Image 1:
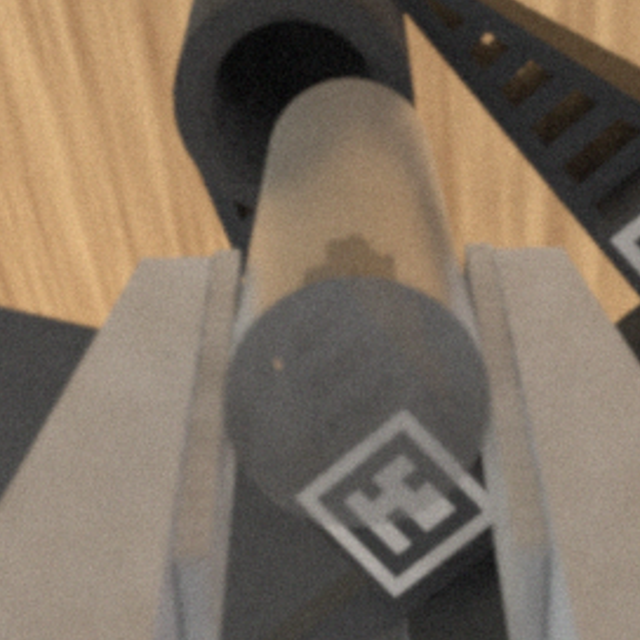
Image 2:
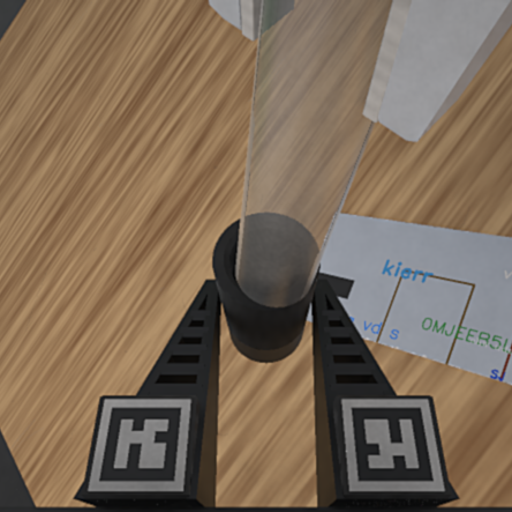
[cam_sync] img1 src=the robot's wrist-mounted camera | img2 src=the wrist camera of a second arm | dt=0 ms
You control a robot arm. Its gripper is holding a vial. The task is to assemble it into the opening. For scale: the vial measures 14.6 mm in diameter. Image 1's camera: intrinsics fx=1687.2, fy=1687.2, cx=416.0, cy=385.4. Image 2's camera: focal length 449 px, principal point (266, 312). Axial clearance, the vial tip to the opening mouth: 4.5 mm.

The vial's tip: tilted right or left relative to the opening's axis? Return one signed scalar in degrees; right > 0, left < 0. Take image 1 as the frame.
0
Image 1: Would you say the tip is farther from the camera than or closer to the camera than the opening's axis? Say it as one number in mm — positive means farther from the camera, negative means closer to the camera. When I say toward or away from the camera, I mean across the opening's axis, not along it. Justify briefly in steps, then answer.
Image 1: tip at (350, 157), opening at (294, 105)
Image 2: tip at (273, 275), opening at (266, 258)
Let g be the gap along the axis, d the offset away from image 1's camera, and s the offset to the right in image 1
s ≈ 5.1 mm
In image 1 it looks 4.3 mm out along the axis: 0.34 g + 0.94 d - 0.05 s = 4.3
In image 2 it looks -3.2 mm out along the axis: 0.45 g - 0.64 d - 0.63 s = -3.2
Solving: g = 4.6 mm, d = 3.2 mm
Final answer: 3.2
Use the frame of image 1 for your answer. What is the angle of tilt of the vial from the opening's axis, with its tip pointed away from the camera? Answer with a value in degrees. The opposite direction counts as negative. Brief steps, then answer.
Tip at (350, 157)
50 mm back along its center line: (355, 325)
If it were straight, that would be at (359, 448)
The difference has a component of 116.6 px closer to the camera
At about 13.8 px/mm, that's 116.6 / 13.8 = 8.4 mm
Its rear end leans asin(8.4 / 50) = 10° that way, so its tip points farther from the camera
Final answer: 10
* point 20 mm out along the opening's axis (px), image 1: (289, 190)
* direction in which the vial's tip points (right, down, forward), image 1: [-0.04, -0.34, 0.94]
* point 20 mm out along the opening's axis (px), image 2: (266, 202)
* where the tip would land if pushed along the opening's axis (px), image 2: (273, 285)
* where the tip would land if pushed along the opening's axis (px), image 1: (349, 139)
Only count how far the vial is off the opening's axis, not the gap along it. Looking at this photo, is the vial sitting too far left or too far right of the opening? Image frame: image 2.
It's sitting too far right.
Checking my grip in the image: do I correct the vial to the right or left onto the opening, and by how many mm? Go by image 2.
Left, 1.5 mm
